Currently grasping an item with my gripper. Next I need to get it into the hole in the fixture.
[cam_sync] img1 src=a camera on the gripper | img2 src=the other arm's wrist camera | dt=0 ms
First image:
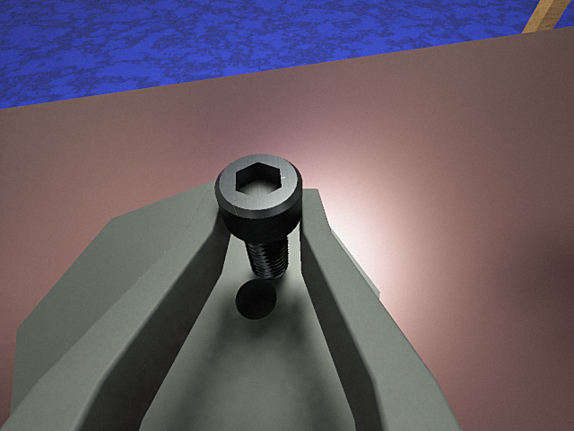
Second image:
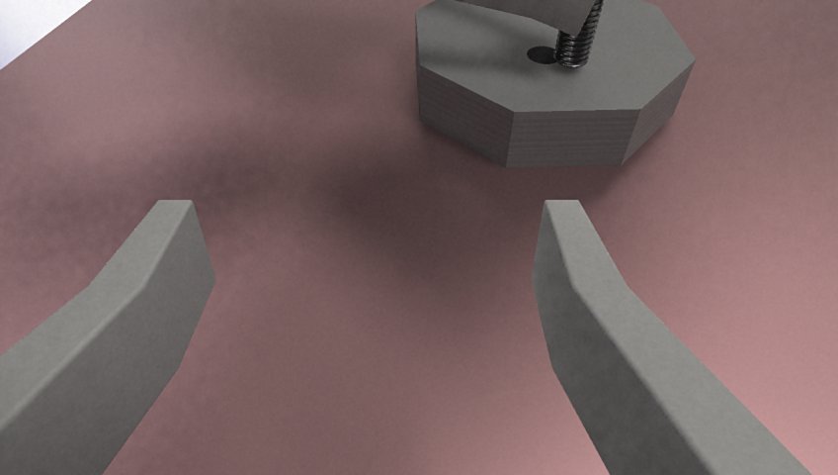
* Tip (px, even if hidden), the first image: (269, 263)
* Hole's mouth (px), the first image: (256, 298)
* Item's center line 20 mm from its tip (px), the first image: (266, 236)
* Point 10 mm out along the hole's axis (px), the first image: (252, 288)
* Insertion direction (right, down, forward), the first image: [0.03, 0.62, 0.79]
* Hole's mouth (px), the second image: (544, 55)
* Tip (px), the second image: (570, 58)
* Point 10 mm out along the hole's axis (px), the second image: (547, 35)
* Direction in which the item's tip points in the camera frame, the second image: [-0.01, 0.65, 0.76]
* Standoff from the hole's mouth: 4 mm
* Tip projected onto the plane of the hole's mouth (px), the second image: (568, 66)
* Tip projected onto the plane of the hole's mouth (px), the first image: (270, 267)
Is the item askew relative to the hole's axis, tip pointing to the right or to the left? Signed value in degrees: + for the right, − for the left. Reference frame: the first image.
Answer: -1
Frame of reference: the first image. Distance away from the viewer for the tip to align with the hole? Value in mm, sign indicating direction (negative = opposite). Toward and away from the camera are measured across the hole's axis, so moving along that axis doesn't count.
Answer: -11
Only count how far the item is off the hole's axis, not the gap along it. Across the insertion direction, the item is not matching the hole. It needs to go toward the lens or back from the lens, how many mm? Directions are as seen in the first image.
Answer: Toward the lens, 11 mm.
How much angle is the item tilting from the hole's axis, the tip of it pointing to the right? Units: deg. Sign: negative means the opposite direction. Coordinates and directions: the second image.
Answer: -1
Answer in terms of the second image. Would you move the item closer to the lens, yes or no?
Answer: No
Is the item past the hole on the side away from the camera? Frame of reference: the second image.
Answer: No
